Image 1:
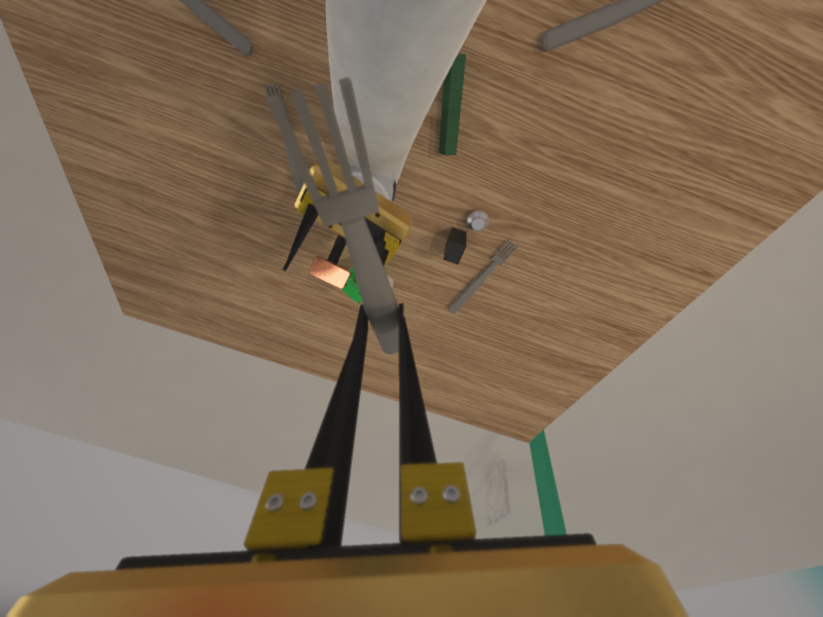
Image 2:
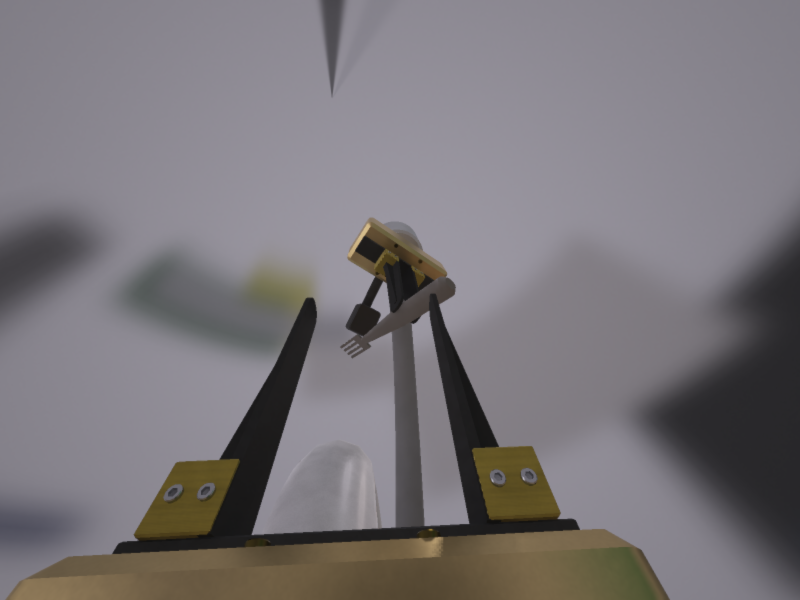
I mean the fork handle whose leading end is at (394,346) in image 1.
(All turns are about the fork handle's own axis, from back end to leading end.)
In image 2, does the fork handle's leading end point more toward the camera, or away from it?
Toward

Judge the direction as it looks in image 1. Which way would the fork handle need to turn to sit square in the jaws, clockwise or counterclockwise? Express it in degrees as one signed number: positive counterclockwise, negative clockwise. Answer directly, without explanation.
-15.2

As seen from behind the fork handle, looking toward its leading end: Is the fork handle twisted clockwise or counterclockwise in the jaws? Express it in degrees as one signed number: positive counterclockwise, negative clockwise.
+15.2
